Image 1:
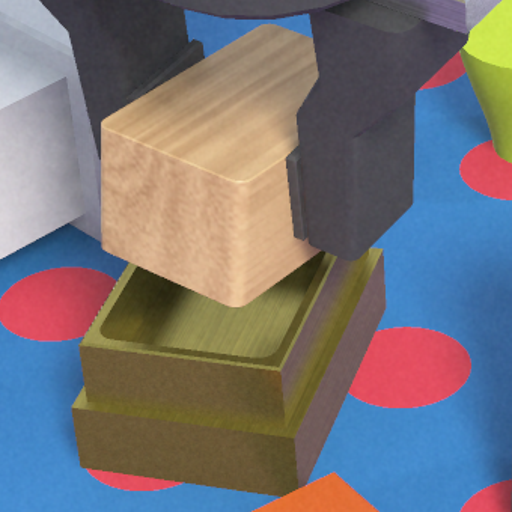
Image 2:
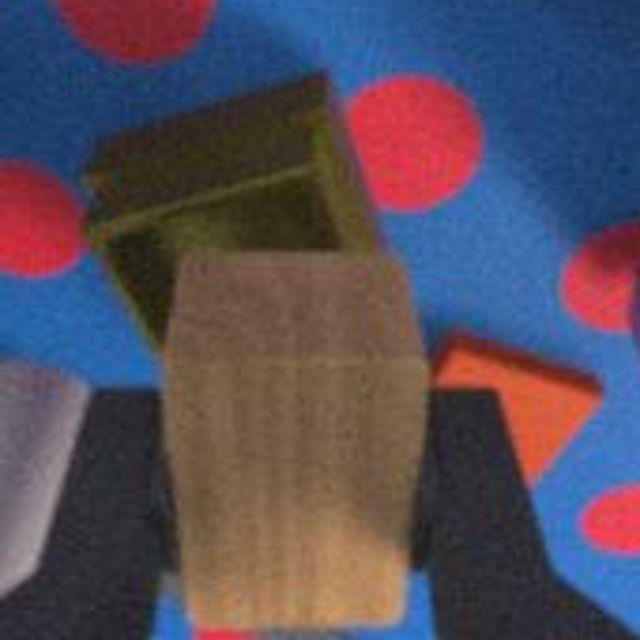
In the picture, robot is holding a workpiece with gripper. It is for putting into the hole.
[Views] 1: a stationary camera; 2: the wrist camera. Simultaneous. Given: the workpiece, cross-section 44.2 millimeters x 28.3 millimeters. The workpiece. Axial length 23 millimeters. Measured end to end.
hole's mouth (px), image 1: (226, 267)
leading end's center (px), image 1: (250, 221)
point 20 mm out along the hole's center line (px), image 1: (216, 164)
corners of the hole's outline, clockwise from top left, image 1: (186, 184), (351, 201), (272, 360), (94, 337)
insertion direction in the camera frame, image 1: [0.09, 0.79, 0.60]
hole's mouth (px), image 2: (257, 338)
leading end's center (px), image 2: (292, 389)
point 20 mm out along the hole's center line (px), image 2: (244, 437)
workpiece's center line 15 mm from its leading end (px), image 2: (294, 465)
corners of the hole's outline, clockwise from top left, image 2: (97, 239), (303, 183), (396, 422), (222, 457)
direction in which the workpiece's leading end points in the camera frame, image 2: [-0.02, -0.57, 0.82]
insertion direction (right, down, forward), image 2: [0.06, -0.64, 0.77]
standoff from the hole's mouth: 10.9 mm
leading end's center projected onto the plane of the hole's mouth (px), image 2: (296, 337)
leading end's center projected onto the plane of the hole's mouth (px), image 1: (255, 276)
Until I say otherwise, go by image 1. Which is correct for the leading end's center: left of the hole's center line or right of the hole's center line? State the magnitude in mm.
4.6 mm right
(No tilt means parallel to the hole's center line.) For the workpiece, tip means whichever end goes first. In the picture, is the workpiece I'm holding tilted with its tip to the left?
Yes
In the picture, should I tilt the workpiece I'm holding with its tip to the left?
No
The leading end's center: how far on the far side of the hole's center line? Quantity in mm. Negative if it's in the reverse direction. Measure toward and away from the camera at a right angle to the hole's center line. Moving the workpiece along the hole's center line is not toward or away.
-3.5
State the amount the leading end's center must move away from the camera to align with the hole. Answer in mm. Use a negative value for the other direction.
3.5
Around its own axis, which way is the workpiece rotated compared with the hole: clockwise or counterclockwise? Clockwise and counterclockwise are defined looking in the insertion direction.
clockwise
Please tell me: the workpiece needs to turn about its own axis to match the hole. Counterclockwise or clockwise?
counterclockwise
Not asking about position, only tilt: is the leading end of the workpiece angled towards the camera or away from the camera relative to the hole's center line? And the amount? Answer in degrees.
1° towards
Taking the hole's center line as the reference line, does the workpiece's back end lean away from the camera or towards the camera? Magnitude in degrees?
1° away
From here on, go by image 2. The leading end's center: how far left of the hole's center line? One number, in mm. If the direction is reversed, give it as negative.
-5.7
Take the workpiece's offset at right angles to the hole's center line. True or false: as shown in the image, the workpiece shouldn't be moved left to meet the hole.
False
